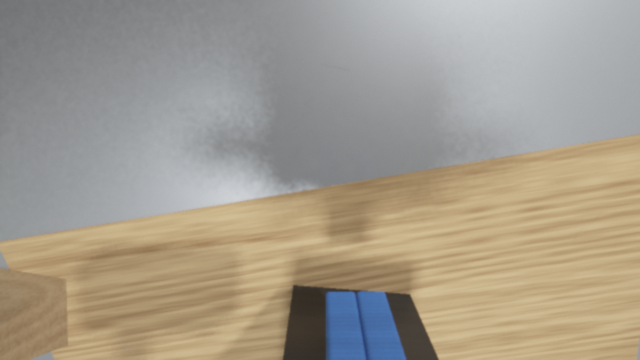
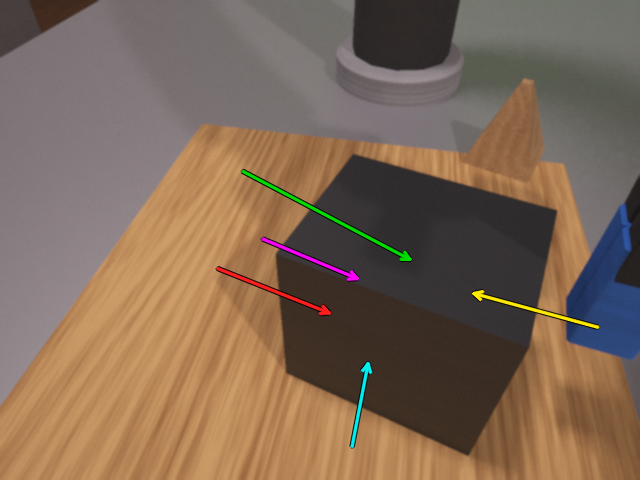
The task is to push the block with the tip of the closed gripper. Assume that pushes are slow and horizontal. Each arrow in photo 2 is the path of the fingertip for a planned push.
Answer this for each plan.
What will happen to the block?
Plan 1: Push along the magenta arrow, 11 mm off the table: It slides, and turns clockwise by about 10° (seen from above).
